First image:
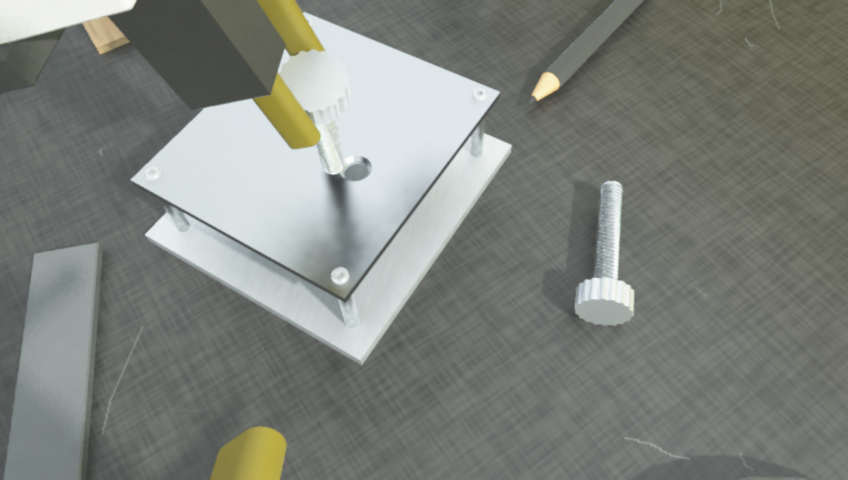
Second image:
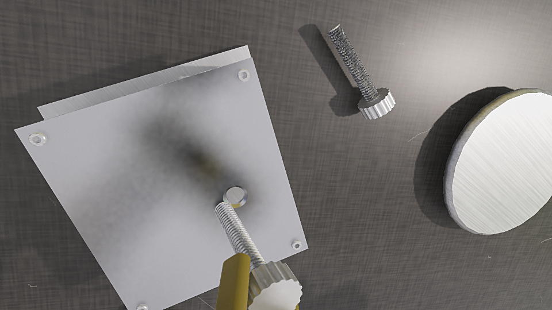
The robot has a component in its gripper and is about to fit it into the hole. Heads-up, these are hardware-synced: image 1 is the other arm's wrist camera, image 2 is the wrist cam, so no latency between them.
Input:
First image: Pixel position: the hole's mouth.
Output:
(355, 168)

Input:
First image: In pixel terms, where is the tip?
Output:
(333, 164)

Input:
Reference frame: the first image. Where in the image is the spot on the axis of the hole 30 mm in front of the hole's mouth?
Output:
(344, 106)

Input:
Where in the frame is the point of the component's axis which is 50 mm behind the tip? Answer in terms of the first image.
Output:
(314, 86)

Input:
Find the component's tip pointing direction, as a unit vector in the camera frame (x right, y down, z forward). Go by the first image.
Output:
[-0.02, 0.32, 0.95]

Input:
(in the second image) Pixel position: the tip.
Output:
(222, 208)

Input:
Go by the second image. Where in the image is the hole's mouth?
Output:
(235, 196)

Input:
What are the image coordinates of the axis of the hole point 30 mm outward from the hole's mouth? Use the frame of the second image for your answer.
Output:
(245, 233)

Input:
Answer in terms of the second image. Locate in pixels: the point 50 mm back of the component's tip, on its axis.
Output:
(270, 295)

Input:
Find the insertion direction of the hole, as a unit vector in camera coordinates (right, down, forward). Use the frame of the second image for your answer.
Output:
[-0.26, -0.29, 0.92]

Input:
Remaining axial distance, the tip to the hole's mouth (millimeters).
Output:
1.0 mm

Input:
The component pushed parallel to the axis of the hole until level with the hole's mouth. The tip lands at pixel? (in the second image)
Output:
(222, 207)

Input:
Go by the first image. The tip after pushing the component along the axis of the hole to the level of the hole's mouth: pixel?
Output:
(333, 166)

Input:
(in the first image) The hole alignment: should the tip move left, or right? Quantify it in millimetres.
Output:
right, 7.1 mm

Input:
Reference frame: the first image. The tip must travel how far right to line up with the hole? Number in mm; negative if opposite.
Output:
7.1

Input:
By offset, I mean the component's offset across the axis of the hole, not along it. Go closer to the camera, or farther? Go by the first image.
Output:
Closer.

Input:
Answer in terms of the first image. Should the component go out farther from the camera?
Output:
No

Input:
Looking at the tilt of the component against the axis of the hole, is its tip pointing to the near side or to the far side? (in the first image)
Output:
far side

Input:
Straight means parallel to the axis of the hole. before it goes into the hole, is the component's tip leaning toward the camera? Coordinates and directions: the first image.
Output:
no

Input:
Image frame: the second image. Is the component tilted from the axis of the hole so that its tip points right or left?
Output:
left

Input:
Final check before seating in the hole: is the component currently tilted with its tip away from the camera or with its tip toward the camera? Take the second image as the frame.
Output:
It is tilted with its tip 9° toward the camera.

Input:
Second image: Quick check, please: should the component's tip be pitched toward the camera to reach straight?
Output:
No
